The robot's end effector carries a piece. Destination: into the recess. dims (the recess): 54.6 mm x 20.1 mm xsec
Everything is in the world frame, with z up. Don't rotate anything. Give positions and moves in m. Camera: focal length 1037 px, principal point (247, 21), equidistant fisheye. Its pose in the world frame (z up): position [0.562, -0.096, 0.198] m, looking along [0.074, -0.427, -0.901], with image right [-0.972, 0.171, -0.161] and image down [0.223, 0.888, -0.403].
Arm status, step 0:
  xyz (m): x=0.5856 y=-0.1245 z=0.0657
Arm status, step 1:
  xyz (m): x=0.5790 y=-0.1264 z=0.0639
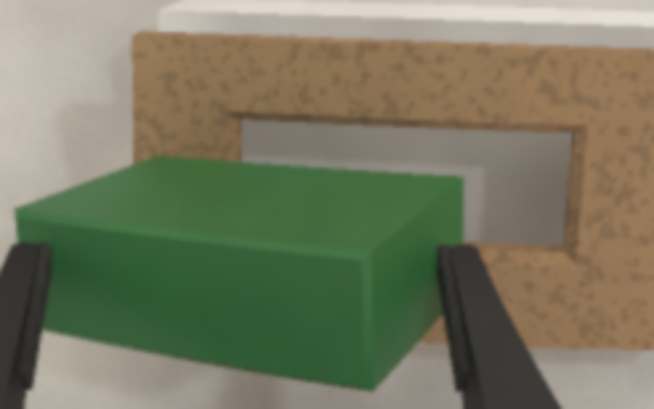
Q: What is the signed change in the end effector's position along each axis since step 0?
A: x=-0.0066 y=-0.0019 z=-0.0018

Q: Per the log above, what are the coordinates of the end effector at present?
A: x=0.5790 y=-0.1264 z=0.0639
